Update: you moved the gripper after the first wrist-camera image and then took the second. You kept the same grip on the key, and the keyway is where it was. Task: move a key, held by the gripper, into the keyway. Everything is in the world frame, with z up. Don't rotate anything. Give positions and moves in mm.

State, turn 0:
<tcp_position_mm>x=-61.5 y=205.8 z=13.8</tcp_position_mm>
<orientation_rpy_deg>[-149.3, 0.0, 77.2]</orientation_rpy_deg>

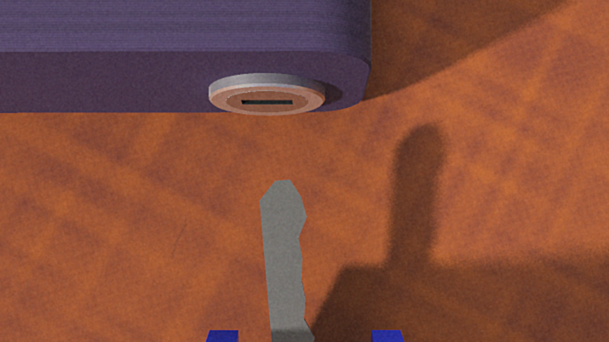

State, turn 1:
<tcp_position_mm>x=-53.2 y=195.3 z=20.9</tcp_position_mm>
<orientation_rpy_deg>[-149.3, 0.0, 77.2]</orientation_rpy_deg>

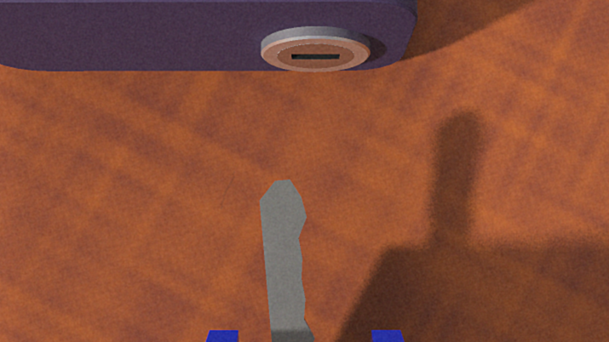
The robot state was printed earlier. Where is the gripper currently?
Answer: x=-53.2 y=195.3 z=20.9
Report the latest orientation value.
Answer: [-149.3, 0.0, 77.2]
